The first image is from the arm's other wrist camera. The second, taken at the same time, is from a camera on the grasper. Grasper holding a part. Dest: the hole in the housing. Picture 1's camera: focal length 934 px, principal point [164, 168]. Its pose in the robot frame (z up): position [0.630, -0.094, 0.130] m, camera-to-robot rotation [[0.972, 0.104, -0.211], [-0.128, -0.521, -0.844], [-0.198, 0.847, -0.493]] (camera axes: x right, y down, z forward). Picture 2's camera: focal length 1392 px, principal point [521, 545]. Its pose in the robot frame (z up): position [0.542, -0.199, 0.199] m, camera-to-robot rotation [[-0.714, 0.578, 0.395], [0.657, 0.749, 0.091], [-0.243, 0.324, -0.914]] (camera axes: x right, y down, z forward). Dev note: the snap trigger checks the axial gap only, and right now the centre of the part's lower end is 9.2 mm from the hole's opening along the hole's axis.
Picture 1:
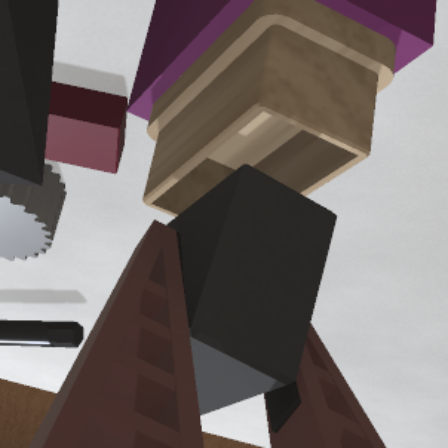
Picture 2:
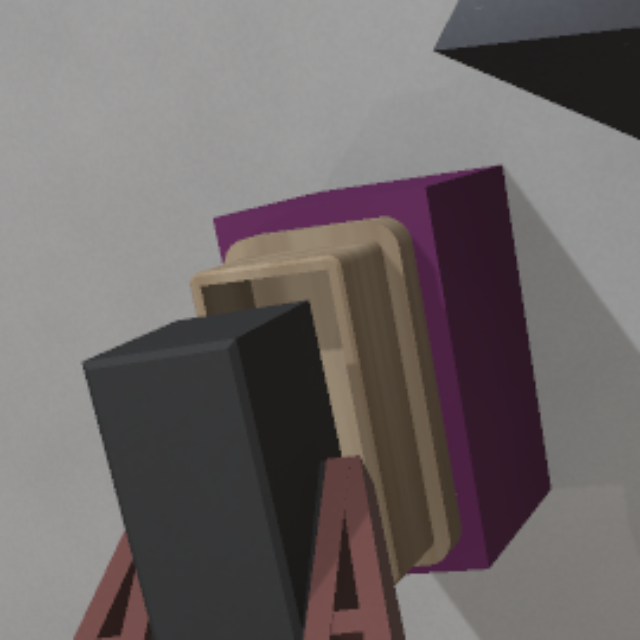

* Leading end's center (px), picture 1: [228, 229]
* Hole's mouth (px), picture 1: [245, 181]
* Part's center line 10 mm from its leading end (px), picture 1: [208, 292]
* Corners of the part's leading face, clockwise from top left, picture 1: [143, 244], [247, 163], [331, 210], [213, 281]
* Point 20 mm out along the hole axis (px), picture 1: [222, 309]
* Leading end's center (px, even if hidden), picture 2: [280, 468]
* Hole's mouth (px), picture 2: [295, 434]
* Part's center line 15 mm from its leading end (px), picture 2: [233, 510]
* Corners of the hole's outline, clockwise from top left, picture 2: [200, 286], [327, 269], [386, 576], [265, 584]
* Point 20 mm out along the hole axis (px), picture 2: [213, 486]
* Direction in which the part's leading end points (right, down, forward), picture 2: [0.13, -0.31, 0.94]
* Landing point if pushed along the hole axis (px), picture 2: [314, 445]
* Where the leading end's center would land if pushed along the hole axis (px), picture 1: [239, 172]
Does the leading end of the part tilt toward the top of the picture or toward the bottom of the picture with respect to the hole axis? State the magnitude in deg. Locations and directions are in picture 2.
1 deg down
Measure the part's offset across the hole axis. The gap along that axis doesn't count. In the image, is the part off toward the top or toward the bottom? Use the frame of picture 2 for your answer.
Bottom
